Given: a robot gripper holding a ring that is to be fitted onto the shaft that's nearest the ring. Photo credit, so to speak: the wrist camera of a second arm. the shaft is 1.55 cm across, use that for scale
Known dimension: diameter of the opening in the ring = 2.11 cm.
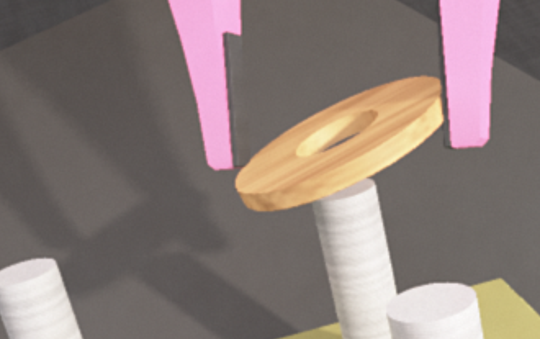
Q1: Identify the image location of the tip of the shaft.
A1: [342, 189]

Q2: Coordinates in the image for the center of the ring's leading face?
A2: [345, 150]

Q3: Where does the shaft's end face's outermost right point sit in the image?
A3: [374, 182]

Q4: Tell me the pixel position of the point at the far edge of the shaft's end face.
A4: [340, 179]

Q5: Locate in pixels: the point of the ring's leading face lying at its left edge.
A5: [244, 200]

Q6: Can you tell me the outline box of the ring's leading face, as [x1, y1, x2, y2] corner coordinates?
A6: [244, 94, 450, 211]

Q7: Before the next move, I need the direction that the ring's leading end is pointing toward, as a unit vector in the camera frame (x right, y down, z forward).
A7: [0.43, 0.80, 0.41]

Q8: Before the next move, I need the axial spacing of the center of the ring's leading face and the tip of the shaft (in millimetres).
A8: 9.0 mm

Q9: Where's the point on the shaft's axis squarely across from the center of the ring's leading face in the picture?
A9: [334, 152]

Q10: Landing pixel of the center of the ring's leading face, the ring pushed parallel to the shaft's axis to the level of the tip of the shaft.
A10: [353, 187]

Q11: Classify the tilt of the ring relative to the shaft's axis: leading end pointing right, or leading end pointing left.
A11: right

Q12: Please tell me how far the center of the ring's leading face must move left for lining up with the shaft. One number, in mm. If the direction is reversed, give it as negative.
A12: 2.6

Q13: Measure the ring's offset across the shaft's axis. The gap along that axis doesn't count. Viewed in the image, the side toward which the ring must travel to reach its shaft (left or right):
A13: Left

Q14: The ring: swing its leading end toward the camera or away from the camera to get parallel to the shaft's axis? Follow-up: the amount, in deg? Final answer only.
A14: toward, 1°

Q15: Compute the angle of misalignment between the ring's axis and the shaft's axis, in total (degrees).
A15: 14°
